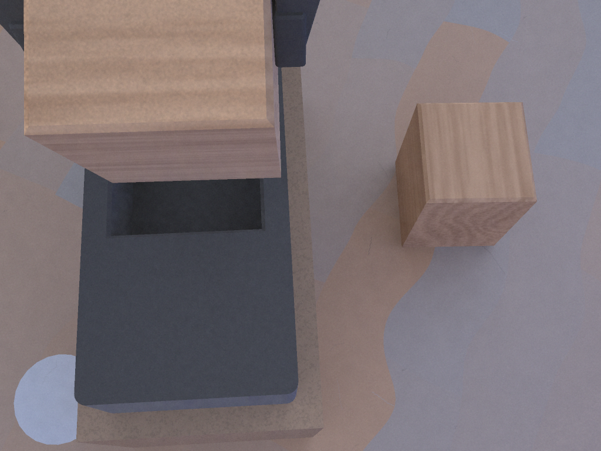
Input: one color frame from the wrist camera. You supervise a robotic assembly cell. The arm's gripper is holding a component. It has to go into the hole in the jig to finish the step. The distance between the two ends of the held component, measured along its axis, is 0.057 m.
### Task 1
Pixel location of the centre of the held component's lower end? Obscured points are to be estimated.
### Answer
(195, 98)
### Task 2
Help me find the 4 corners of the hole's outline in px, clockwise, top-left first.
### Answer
(114, 99), (256, 94), (261, 227), (109, 234)
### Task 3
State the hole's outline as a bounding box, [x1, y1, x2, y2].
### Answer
[109, 94, 261, 234]
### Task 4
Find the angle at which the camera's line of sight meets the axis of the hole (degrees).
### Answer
25.2°
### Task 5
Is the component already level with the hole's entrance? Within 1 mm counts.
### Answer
No
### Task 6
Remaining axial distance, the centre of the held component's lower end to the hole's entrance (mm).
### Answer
28 mm
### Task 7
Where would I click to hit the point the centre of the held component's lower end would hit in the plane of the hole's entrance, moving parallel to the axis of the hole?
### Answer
(207, 147)
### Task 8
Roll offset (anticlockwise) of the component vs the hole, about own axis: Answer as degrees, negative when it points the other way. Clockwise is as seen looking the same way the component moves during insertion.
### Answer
-1.1
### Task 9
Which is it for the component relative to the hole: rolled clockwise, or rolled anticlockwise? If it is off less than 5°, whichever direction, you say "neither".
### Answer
neither
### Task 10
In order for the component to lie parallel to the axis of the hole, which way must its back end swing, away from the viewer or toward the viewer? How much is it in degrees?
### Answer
Away, 13.4°
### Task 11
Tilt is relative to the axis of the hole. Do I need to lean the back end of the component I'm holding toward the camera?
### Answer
No.
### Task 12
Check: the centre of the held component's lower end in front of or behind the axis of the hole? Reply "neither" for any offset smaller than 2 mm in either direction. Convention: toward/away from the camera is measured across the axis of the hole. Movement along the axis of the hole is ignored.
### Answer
Behind
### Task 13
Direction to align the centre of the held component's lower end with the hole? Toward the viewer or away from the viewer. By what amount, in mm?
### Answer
Toward, 3 mm
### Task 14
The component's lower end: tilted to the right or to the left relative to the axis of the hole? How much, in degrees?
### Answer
Right, 4.9°
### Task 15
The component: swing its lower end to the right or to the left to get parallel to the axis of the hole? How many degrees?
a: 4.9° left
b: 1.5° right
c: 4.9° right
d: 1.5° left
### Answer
a
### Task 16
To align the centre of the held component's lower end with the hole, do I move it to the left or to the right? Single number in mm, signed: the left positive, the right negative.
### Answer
7
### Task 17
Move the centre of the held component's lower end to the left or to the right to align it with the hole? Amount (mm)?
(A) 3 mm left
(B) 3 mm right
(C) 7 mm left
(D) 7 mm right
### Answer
C
